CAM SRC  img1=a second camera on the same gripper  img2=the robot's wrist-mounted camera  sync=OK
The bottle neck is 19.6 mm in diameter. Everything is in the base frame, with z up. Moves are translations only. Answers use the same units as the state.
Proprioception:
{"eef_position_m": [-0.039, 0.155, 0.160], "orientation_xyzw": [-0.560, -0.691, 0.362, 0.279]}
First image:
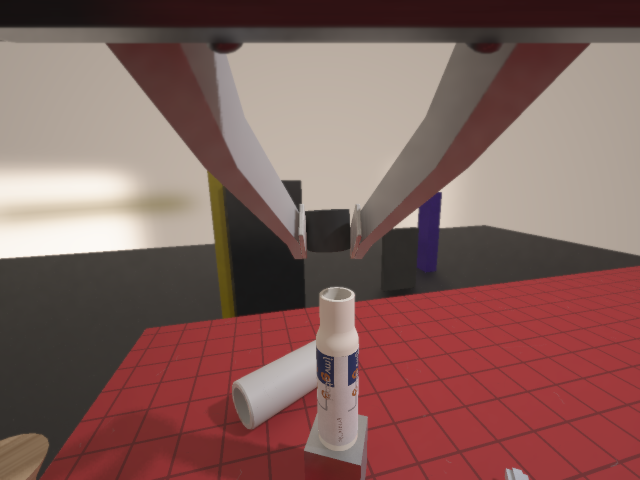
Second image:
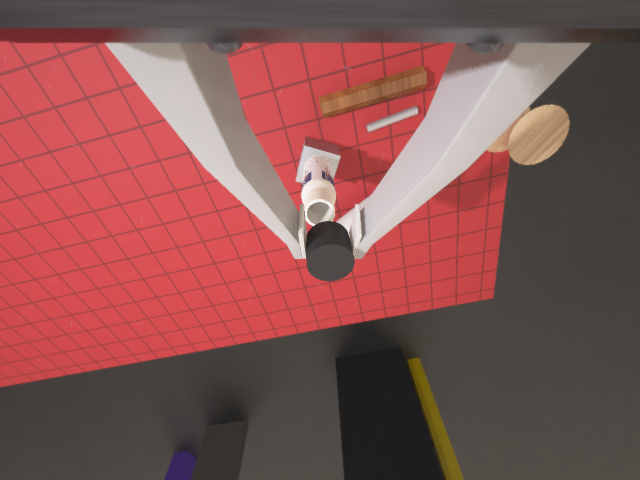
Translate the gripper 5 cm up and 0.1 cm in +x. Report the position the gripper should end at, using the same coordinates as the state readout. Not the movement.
[-0.038, 0.155, 0.210]
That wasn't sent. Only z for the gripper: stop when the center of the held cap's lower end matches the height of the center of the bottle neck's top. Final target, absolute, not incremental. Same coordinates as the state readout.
[-0.039, 0.155, 0.135]
